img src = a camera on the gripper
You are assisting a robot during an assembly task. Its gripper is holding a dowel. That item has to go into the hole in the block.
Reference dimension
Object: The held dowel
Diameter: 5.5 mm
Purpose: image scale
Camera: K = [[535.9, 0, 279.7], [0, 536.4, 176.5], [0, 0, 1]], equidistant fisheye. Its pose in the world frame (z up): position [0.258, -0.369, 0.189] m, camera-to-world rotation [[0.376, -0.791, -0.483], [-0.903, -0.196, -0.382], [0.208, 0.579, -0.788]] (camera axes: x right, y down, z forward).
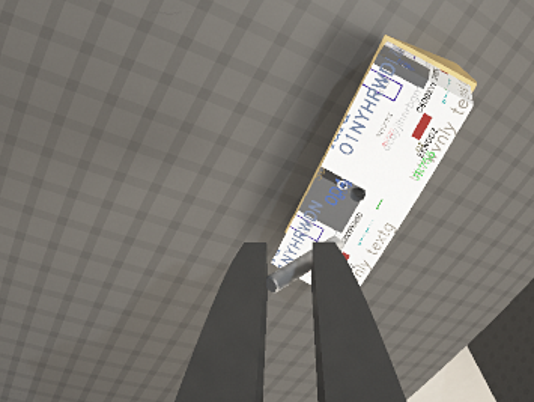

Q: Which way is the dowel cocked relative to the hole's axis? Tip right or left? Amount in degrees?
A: 23° right
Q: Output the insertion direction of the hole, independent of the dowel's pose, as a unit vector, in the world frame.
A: [0.00, -0.53, -0.85]
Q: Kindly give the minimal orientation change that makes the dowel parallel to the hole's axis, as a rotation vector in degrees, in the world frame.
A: [23, 7, -5]
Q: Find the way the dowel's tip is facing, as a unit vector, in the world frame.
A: [0.15, -0.81, -0.57]
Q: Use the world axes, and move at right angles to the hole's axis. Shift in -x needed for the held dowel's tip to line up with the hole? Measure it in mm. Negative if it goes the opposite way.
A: -0.2
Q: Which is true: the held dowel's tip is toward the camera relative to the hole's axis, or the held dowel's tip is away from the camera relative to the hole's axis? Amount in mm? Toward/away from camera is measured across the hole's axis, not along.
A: 0.2 mm away
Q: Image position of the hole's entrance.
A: (357, 194)
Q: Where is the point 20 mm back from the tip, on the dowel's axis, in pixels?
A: (298, 267)
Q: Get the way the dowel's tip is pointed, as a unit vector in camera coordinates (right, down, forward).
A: [0.66, -0.29, 0.69]
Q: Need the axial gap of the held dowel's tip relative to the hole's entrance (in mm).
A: 38.0
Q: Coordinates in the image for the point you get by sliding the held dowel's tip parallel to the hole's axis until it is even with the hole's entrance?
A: (356, 194)
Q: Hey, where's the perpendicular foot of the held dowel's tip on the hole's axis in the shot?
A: (337, 242)
